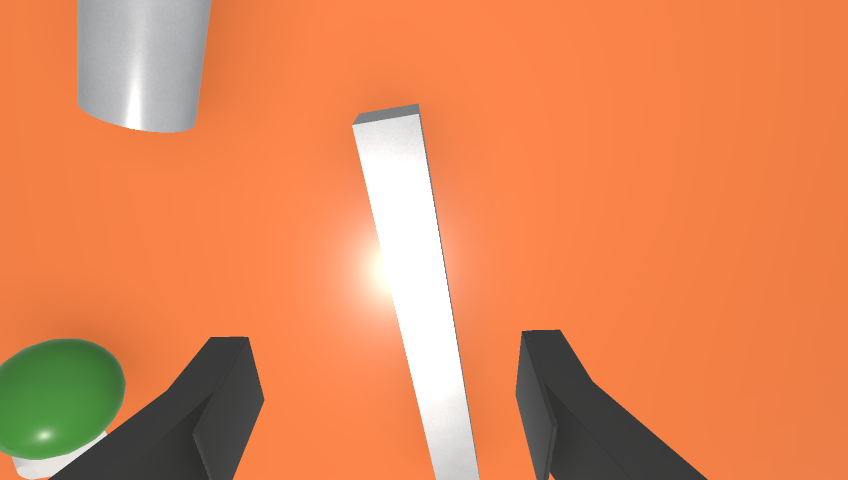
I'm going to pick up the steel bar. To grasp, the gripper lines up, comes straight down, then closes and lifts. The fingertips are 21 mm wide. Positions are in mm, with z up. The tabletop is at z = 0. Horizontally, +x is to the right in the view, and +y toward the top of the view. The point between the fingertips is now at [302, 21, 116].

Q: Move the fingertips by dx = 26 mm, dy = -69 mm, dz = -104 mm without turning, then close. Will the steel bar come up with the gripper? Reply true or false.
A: true

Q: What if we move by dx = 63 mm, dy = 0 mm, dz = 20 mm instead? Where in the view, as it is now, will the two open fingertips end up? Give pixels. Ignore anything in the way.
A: [522, 433] and [831, 427]

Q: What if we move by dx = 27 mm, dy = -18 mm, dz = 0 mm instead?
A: [369, 418] and [612, 412]
